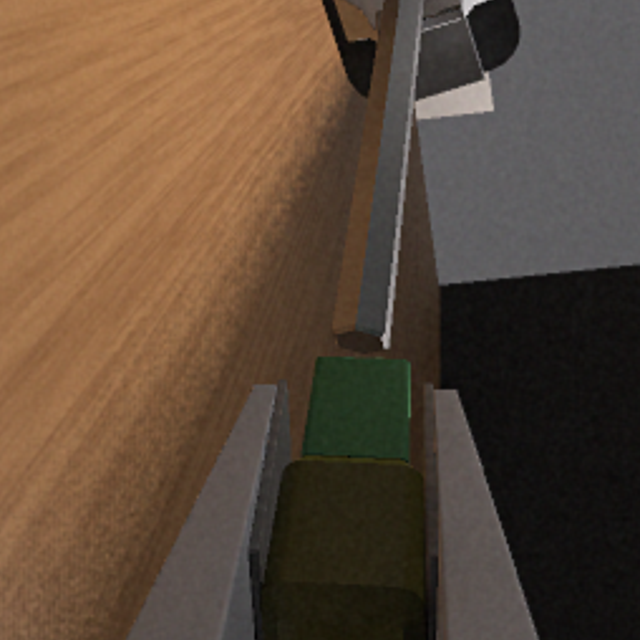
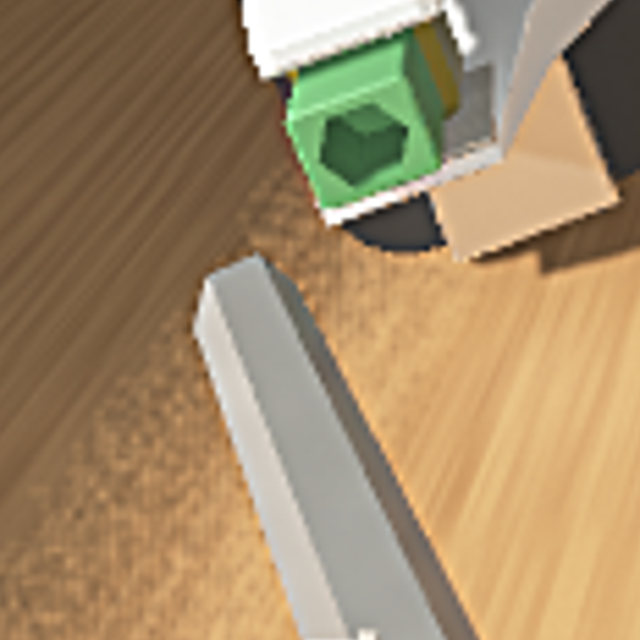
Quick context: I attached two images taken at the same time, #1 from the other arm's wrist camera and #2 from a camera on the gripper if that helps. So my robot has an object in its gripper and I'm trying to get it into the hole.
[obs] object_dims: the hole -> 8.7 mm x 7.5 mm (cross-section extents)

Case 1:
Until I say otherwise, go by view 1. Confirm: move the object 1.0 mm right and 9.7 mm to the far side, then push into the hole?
Not yet. That move goes the wrong way. Swing the object's tail end 2 degrees left and 20 degrees to the far side, pivoting on its tip. Roll it 6 degrees counterclockwise, as seen from its tail end. Move the object 1.0 mm right and 9.7 mm to the near side. Then guide it straight in.
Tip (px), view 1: (359, 342)
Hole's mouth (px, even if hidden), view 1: (363, 395)
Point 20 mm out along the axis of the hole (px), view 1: (374, 258)
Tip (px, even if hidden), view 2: (244, 302)
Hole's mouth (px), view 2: (364, 145)
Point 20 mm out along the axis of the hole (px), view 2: (345, 274)
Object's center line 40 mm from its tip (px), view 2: (354, 559)
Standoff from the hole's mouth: 15.5 mm
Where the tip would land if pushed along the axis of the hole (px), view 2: (269, 200)
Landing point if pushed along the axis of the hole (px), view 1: (349, 458)
